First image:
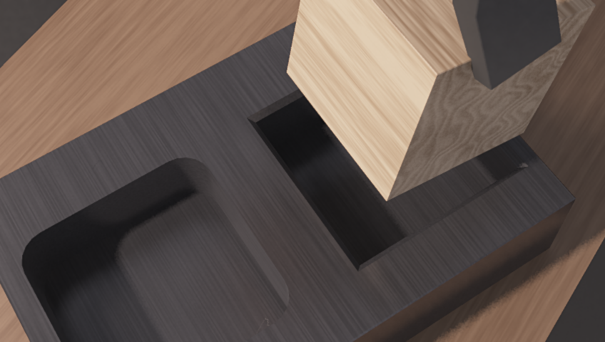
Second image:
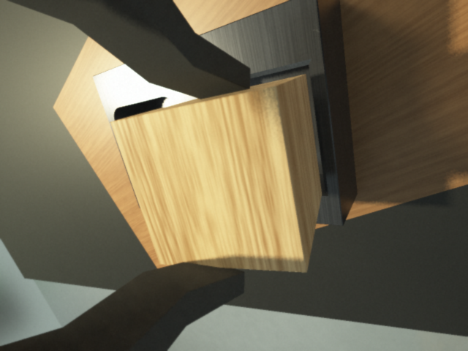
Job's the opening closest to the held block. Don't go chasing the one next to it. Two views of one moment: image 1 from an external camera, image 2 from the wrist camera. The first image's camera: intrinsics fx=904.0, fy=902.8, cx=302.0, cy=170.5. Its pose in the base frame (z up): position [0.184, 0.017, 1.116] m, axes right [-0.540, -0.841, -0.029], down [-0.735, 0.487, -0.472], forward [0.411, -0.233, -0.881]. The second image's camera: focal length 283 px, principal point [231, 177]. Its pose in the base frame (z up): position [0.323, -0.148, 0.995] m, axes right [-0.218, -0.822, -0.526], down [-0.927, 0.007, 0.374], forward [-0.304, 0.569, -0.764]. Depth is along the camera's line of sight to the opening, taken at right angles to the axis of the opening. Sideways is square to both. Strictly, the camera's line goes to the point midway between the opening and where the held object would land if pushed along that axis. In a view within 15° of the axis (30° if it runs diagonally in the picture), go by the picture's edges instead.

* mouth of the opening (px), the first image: [384, 141]
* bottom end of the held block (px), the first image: [405, 102]
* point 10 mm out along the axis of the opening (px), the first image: [386, 125]
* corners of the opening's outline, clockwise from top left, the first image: [255, 119], [406, 35], [518, 164], [359, 263]
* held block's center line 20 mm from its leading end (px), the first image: [421, 58]
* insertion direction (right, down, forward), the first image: [0.03, 0.47, 0.88]
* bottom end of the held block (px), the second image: [256, 145]
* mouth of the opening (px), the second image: [259, 138]
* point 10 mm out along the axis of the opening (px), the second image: [250, 144]
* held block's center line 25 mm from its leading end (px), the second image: [238, 163]
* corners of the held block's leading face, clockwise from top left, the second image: [193, 99], [306, 74], [321, 193], [219, 199]
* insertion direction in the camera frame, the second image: [0.53, -0.37, 0.76]
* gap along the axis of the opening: 16.0 mm
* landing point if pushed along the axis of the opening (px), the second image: [271, 136]
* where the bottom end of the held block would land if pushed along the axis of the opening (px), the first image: [401, 130]

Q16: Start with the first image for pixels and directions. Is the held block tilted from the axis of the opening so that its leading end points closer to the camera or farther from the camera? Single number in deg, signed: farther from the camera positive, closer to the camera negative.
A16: -7.6

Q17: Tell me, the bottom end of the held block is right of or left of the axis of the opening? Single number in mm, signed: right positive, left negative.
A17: 4.8

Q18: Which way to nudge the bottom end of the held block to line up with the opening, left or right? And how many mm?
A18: 4.8 mm left

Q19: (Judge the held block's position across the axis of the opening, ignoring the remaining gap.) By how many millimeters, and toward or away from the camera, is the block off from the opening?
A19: 4.9 mm away from the camera.

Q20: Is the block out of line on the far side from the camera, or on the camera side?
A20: On the far side from the camera, 4.9 mm.

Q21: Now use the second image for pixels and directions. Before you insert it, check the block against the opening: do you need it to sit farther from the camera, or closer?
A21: Farther
